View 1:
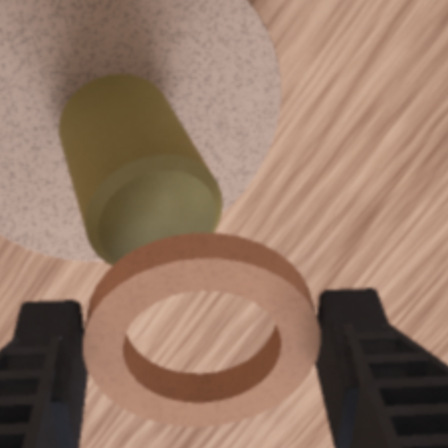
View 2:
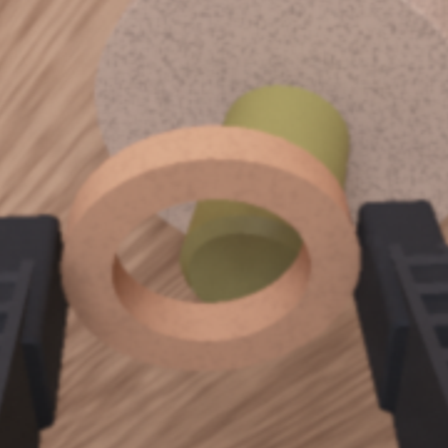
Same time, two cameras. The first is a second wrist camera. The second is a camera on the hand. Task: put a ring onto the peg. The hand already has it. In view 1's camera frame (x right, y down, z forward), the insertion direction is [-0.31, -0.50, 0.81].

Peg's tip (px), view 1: [158, 222]
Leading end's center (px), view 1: [200, 321]
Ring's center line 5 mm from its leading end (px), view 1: [202, 341]
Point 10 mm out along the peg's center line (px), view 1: [172, 255]
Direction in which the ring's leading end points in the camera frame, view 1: [-0.05, -0.54, 0.84]
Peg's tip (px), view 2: [252, 281]
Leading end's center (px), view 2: [209, 238]
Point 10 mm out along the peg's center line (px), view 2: [241, 330]
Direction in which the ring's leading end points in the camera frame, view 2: [-0.05, -0.54, 0.84]
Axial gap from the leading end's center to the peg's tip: 8.7 mm
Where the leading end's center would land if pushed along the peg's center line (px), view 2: [221, 198]
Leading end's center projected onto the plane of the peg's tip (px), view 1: [187, 291]
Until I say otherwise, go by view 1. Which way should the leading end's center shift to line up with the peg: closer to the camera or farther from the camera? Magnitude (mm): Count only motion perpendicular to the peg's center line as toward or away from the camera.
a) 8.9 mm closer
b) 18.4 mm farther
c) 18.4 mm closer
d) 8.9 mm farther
c
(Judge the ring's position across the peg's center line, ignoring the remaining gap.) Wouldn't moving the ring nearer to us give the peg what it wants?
Yes
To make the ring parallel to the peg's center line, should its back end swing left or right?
Right
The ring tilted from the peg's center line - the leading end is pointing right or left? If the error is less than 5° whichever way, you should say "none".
Right
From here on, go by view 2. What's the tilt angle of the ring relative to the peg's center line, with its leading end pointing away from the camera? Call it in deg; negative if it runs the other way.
+3.5
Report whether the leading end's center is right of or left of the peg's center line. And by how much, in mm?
8.1 mm left
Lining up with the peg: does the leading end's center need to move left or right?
Right
